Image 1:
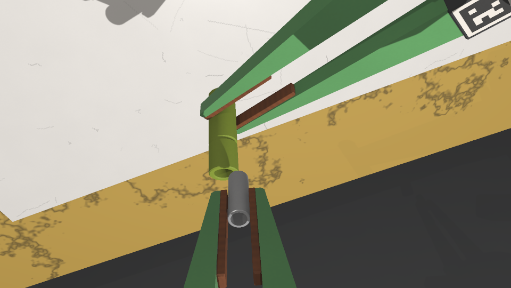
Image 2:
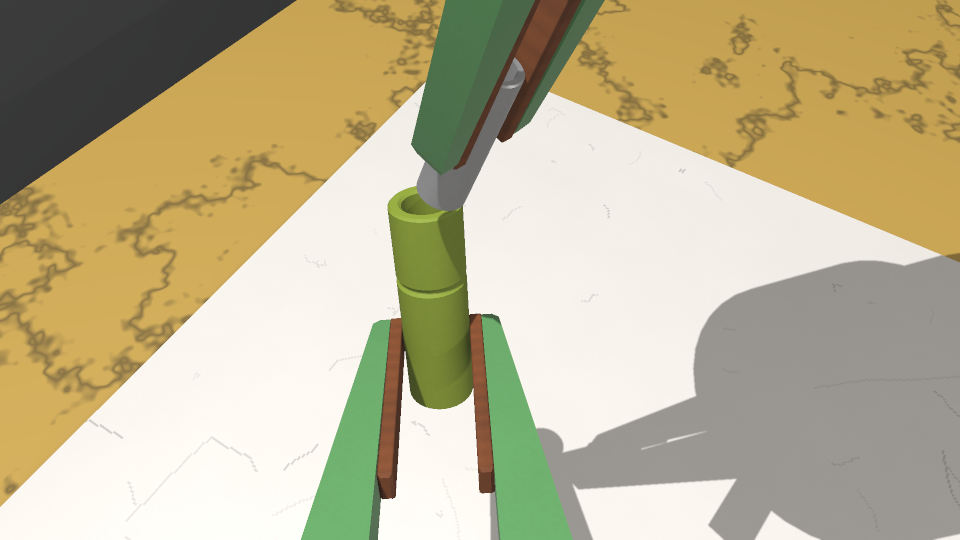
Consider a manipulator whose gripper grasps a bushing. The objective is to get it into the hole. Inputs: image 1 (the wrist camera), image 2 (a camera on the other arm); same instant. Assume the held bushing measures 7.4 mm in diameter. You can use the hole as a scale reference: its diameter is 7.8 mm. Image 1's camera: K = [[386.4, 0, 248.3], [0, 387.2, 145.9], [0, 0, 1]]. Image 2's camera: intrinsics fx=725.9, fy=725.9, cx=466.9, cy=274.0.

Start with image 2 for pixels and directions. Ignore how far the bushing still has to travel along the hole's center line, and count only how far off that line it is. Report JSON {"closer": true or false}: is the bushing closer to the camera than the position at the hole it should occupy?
{"closer": true}
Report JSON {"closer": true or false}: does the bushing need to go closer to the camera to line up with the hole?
{"closer": false}
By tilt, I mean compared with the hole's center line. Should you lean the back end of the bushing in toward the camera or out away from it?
away
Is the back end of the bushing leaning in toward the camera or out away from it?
toward
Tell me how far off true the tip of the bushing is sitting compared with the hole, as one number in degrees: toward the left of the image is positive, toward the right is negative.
19.4°
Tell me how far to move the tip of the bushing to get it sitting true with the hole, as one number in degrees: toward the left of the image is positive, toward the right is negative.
-19.4°
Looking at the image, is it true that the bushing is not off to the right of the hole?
No
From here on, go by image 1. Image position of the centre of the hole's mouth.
x=223, y=174
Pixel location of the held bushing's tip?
x=238, y=178
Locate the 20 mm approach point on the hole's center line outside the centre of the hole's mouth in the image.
x=225, y=221
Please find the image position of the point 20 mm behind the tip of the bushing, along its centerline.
x=238, y=214
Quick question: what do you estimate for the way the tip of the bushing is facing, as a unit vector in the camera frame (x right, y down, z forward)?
[-0.03, -0.50, 0.87]
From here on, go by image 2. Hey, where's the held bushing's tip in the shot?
x=441, y=190
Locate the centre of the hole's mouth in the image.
x=424, y=201
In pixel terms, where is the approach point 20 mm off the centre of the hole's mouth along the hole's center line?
x=413, y=79
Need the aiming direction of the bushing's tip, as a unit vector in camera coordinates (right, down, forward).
[-0.32, 0.57, 0.76]
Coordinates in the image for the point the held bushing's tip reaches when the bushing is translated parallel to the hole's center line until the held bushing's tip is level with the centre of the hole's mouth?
x=445, y=236
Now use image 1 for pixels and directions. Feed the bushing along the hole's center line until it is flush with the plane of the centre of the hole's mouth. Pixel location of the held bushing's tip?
x=237, y=160
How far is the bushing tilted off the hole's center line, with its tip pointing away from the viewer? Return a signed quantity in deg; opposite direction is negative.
27.8
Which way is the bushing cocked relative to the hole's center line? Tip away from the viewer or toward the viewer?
Away
